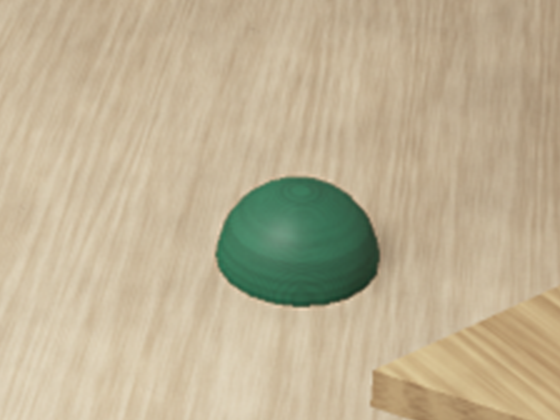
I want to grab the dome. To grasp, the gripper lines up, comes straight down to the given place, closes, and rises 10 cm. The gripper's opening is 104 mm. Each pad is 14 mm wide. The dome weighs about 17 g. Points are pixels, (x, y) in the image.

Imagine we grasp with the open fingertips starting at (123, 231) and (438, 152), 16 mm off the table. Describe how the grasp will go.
It slips out of the fingers as they lift.
